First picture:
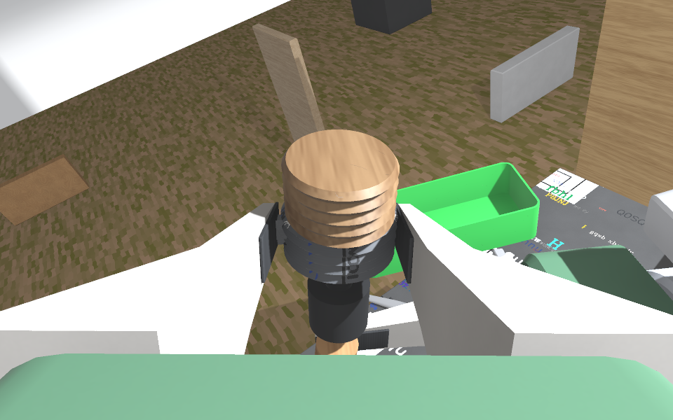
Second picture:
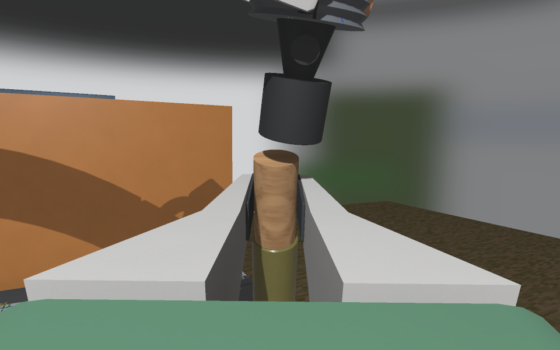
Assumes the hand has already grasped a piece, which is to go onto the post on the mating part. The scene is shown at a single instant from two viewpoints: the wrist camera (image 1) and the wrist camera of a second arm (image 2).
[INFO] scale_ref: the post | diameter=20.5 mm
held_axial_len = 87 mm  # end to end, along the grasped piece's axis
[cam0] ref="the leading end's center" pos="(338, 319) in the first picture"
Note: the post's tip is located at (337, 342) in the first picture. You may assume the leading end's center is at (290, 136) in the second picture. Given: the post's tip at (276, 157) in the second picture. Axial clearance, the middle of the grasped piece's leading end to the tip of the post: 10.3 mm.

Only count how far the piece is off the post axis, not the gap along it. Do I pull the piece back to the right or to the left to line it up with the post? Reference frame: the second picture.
left

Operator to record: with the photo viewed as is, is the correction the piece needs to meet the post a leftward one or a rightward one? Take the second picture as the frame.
Leftward

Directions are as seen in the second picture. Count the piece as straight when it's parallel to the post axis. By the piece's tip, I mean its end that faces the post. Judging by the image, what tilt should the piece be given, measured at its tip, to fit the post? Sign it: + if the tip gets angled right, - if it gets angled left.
6°

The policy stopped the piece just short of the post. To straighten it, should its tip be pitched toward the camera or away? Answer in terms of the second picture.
Its tip should be pitched away from the camera.

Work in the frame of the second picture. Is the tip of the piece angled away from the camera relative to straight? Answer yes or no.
no
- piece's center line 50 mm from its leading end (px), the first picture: (339, 236)
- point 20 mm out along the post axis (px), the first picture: (341, 318)
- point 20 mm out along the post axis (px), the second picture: (276, 113)
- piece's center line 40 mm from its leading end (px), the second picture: (304, 38)
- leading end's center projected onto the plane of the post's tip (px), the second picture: (289, 157)
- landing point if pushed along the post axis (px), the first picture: (336, 332)

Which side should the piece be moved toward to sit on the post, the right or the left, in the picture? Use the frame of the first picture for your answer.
right

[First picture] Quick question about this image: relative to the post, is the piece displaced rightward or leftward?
It's displaced leftward.
